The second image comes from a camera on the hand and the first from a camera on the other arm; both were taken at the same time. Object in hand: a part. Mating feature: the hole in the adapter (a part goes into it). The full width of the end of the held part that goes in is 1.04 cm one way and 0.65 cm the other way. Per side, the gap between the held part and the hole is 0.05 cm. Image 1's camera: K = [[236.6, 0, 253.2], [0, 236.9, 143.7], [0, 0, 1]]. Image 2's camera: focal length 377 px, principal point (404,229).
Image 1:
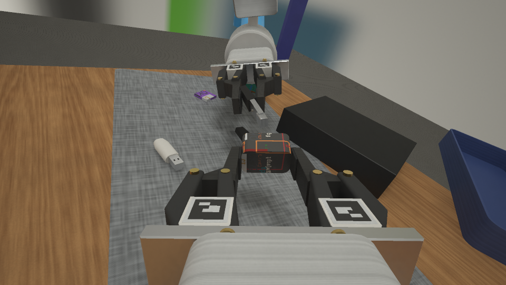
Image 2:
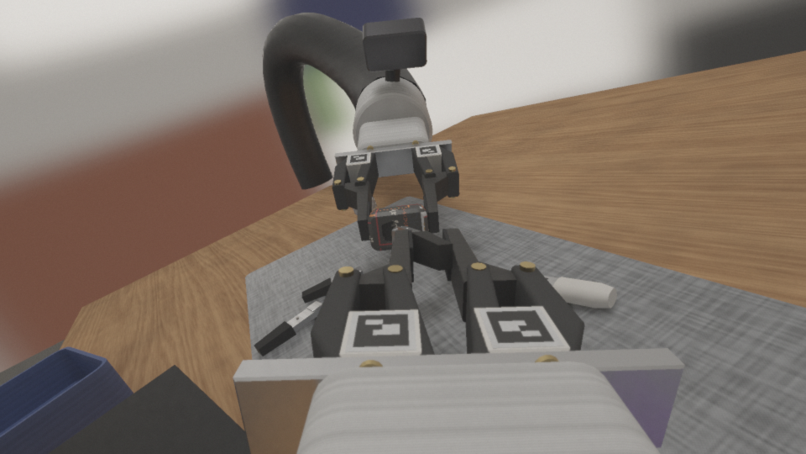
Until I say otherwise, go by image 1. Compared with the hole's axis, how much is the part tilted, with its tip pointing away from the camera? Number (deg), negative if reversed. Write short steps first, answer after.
Tip at (264,123)
30 mm back along its center line: (250,101)
If it were straight, that would be at (263,100)
The difference has a component of 1.3 px closer to the camera
At about 0.98 px/mm, that's 1.3 / 0.98 = 1.3 mm
Its tail end leans asin(1.3 / 30) = 2° that way, so its tip points farther from the camera
=> 2
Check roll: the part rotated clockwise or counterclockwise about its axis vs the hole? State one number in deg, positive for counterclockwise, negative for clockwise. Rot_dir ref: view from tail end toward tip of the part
-6
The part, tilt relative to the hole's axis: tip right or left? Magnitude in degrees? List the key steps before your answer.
Tip at (264,123)
30 mm back along its center line: (250,101)
If it were straight, that would be at (263,100)
The difference has a component of 12.7 px left
At about 1.16 px/mm, that's 12.7 / 1.16 = 10.9 mm
Its tail end leans asin(10.9 / 30) = 21° that way, so its tip points right
=> 21 deg right
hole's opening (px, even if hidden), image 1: (272,142)
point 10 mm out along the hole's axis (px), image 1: (271,133)
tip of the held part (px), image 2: (397,236)
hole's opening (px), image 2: (389,231)
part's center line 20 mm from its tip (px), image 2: (414,243)
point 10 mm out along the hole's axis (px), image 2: (388,235)
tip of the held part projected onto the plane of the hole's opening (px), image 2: (398,228)
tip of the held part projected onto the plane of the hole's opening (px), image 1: (265,141)
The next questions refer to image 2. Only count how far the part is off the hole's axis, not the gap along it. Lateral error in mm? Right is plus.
5.0 mm
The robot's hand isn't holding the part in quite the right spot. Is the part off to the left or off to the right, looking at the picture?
It's off to the right.
